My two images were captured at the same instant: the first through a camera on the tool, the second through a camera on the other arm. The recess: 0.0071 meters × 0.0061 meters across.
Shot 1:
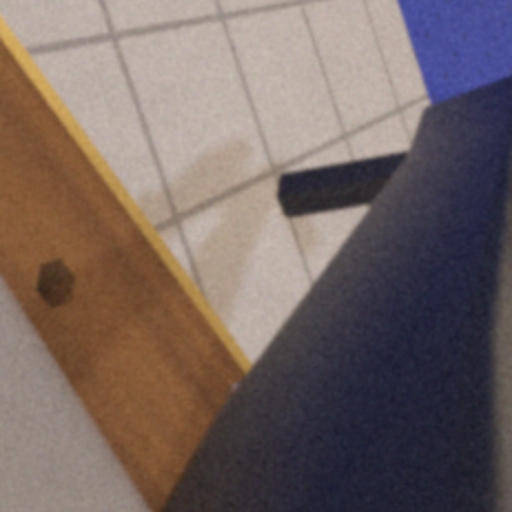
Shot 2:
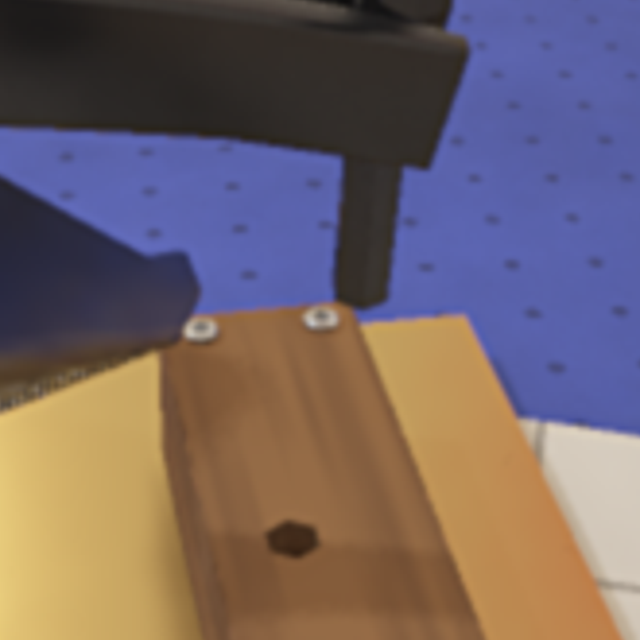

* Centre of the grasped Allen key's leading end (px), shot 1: [286, 196]
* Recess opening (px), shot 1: [56, 283]
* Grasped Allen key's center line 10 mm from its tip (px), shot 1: [357, 183]
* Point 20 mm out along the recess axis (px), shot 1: [178, 251]
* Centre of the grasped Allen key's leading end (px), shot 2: [359, 294]
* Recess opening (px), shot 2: [292, 539]
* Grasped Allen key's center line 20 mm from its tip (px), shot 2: [375, 136]
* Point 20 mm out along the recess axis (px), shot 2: [297, 404]
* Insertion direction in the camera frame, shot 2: [-0.04, 0.71, 0.70]
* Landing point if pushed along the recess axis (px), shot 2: [344, 533]
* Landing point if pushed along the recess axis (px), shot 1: [80, 252]
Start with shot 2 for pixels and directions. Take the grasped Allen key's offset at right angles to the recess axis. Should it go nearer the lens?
Yes
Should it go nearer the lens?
Yes
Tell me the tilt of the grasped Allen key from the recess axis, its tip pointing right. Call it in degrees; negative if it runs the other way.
-1
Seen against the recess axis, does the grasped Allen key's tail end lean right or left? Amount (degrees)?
1° right
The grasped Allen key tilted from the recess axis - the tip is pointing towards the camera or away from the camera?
Away
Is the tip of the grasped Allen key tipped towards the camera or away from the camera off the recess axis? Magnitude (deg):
5° away
